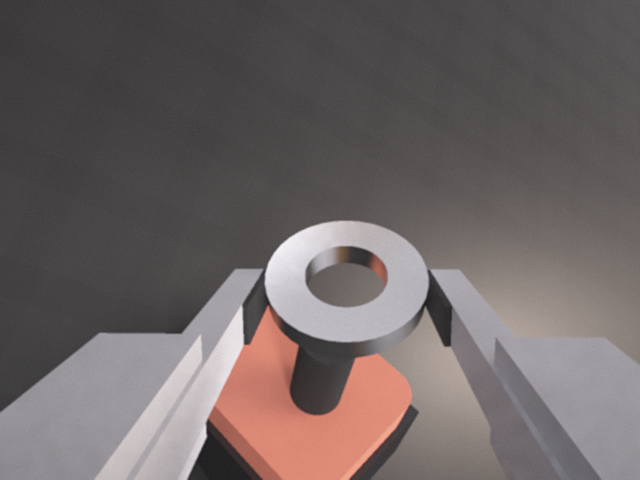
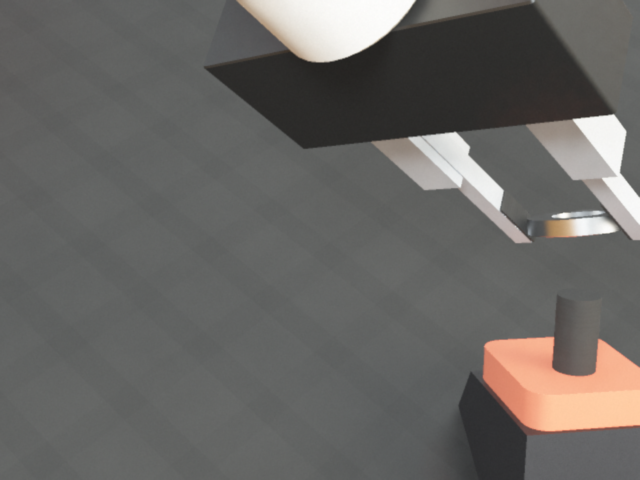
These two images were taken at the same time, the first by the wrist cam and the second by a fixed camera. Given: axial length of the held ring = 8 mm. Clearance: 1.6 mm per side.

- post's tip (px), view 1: (330, 338)
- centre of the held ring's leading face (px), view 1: (346, 292)
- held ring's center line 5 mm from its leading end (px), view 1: (346, 281)
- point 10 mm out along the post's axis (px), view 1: (335, 322)
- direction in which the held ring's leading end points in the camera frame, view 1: [0.03, 0.72, 0.69]
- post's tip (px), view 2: (579, 294)
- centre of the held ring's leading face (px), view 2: (579, 230)
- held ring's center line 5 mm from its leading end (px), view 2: (578, 219)
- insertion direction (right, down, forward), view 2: [-0.01, 0.97, 0.24]
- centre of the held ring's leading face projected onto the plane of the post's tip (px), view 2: (574, 296)
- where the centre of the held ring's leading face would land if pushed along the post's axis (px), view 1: (329, 350)

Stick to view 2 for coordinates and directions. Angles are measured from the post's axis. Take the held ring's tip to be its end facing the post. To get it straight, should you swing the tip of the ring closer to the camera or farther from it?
farther

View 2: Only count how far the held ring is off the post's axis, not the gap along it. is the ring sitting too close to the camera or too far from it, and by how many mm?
too close to the camera, 4.2 mm

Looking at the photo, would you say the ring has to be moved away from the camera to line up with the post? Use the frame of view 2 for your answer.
Yes

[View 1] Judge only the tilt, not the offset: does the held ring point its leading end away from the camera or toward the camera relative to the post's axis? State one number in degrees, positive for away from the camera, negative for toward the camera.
-0.3
